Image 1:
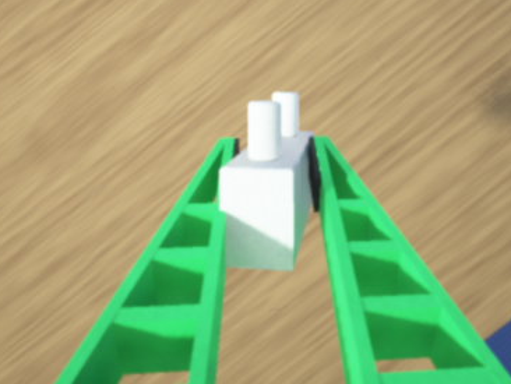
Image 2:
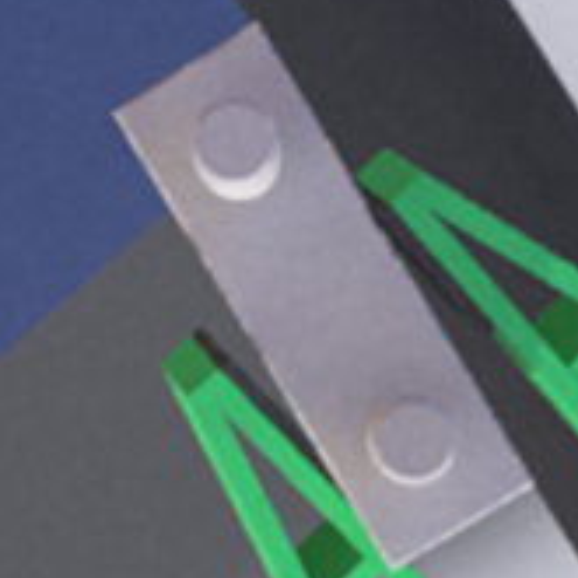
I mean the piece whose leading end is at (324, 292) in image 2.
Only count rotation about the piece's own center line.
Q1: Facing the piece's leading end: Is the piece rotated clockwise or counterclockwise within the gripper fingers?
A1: Clockwise

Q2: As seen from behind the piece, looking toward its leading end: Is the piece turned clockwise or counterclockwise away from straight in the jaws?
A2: Counterclockwise

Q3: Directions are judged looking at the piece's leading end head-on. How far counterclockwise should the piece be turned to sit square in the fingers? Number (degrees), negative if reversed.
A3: 12

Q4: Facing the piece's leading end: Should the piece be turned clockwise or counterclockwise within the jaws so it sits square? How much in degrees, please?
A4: Counterclockwise, 12 degrees
